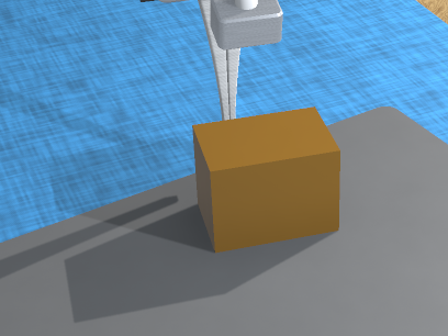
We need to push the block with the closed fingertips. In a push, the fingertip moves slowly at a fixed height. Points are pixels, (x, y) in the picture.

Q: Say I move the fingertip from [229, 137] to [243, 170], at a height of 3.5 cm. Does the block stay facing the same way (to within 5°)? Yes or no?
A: No
